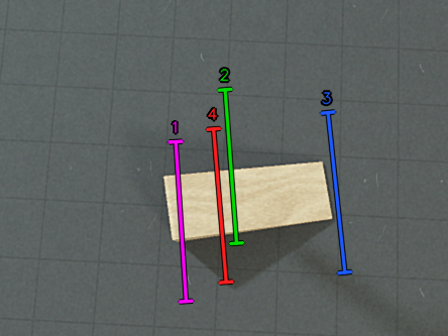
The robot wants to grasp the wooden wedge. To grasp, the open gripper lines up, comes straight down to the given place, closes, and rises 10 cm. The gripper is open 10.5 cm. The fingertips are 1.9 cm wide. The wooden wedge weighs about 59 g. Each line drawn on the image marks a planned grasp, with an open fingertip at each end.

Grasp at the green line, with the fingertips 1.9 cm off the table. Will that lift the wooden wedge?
Yes
